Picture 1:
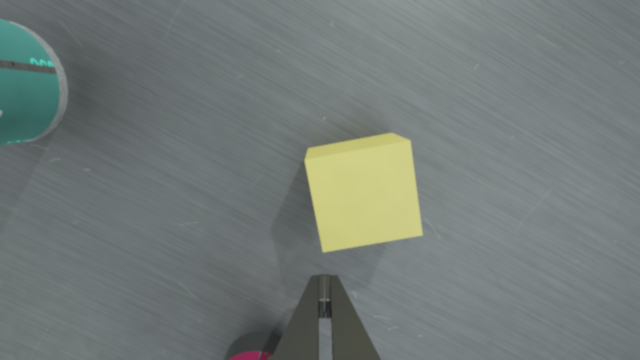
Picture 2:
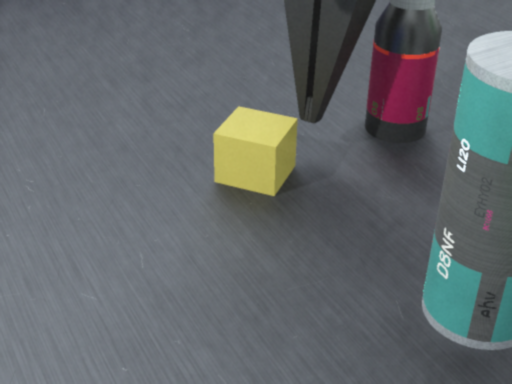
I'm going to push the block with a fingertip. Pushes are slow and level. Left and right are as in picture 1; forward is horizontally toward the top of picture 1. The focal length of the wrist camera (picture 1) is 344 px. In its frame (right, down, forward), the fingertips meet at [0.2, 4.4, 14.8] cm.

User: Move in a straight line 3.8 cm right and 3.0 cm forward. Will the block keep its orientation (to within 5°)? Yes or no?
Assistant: No

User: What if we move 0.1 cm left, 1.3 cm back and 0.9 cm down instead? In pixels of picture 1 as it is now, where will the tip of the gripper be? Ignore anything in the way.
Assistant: [322, 297]

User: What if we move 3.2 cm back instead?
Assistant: [324, 346]

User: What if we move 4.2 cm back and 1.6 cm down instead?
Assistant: [324, 341]

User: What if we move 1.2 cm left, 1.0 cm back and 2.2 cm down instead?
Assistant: [300, 278]

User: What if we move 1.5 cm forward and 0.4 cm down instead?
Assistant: [324, 245]

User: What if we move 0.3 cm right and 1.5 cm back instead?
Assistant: [330, 314]
